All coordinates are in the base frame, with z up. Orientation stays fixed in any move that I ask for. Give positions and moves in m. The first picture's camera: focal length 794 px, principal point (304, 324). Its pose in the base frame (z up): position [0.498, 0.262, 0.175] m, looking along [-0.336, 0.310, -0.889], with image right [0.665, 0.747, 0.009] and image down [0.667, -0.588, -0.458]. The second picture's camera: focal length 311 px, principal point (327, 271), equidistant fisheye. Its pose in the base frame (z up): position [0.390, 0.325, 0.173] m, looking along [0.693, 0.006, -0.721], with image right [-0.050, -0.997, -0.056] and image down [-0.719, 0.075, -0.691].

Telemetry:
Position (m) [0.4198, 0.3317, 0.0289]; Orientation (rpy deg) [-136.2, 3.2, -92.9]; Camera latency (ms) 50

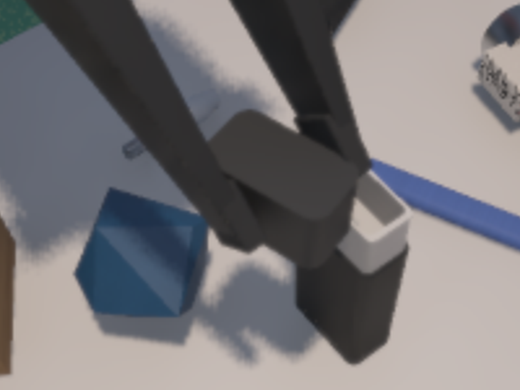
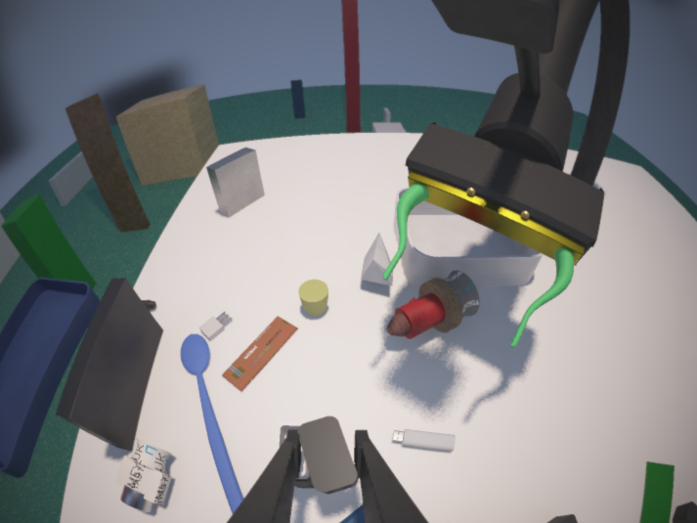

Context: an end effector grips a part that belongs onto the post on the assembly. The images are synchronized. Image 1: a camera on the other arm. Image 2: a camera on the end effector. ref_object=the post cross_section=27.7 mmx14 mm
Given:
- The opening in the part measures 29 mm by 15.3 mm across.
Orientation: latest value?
[-136.2, 3.2, -92.9]

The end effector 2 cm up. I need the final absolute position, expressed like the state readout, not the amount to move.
[0.4198, 0.3317, 0.0489]

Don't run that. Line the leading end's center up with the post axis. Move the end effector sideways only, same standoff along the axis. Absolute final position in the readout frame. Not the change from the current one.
[0.4263, 0.3505, 0.0289]
